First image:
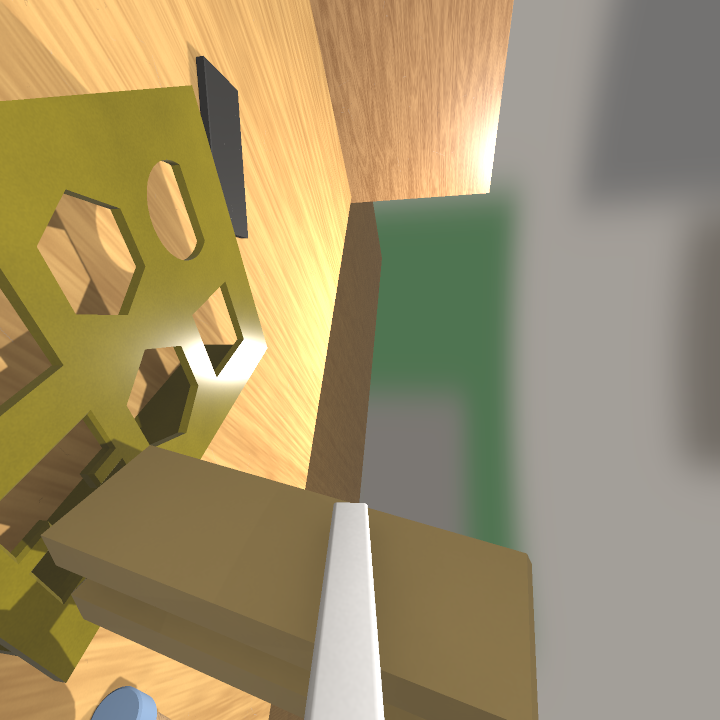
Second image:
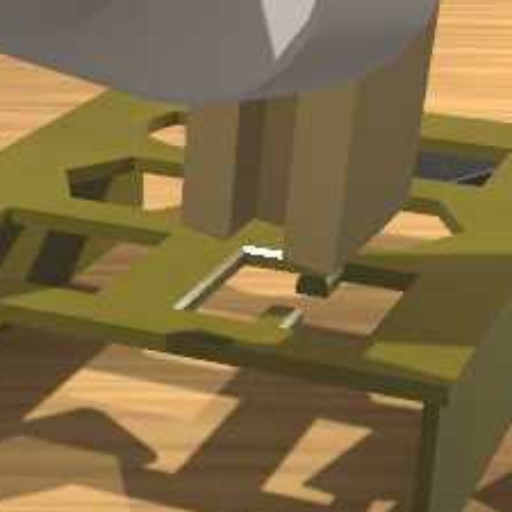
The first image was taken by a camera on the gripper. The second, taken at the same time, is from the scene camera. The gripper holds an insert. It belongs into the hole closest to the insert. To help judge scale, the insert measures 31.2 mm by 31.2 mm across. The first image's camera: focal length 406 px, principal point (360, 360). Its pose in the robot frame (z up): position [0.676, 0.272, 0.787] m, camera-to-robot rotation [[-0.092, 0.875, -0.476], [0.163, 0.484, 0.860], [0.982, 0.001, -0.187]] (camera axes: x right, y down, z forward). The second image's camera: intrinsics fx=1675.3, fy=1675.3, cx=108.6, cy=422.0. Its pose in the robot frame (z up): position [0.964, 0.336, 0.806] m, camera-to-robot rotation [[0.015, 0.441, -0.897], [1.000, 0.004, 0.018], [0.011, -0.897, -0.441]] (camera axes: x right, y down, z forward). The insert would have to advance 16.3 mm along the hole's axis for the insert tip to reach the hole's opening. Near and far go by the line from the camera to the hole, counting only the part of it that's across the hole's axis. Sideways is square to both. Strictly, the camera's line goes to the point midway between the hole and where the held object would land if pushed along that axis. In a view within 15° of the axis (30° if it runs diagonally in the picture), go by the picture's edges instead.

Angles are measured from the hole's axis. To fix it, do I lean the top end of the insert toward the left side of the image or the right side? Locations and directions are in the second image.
Left side
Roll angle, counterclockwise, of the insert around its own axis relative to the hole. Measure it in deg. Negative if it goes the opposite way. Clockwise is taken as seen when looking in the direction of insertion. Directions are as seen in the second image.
-8
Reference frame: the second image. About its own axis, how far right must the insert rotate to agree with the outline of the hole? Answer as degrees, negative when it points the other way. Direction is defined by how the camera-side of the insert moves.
8
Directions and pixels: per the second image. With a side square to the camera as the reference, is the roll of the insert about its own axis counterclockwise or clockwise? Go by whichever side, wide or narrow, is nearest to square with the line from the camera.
clockwise
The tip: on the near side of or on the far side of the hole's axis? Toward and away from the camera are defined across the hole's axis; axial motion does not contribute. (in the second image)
near side
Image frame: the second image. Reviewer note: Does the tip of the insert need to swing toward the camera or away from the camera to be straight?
The tip needs to swing 11° toward the camera.
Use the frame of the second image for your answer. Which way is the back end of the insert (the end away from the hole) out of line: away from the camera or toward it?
Toward it
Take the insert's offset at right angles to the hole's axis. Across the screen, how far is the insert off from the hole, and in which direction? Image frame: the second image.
1.8 mm to the left
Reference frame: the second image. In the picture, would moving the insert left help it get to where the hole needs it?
No
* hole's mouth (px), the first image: (77, 503)
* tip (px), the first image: (114, 526)
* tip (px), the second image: (295, 218)
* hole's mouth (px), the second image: (300, 290)
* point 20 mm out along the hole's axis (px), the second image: (306, 191)
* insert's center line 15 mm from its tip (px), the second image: (303, 146)
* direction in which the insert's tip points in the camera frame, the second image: [-0.03, 0.79, 0.61]
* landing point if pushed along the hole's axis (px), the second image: (290, 300)
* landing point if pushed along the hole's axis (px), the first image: (62, 521)
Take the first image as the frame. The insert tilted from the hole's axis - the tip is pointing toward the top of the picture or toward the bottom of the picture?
up
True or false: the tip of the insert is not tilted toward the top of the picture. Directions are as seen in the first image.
False
